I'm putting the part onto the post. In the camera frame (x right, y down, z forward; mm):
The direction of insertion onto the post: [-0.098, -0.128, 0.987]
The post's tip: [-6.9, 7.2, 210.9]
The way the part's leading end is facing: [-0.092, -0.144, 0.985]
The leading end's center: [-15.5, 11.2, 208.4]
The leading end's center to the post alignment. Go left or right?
right
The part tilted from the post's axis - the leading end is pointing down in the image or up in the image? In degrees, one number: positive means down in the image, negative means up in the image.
-0.9
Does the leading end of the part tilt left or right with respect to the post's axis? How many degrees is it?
0.4° right
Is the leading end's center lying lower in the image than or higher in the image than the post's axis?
lower
